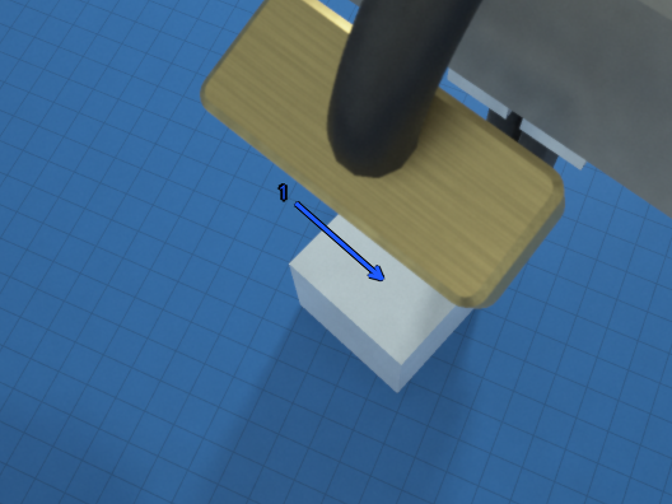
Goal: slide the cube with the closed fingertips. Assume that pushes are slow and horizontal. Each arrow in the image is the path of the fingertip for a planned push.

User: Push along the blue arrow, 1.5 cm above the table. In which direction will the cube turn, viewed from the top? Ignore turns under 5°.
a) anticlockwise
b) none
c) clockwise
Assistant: b
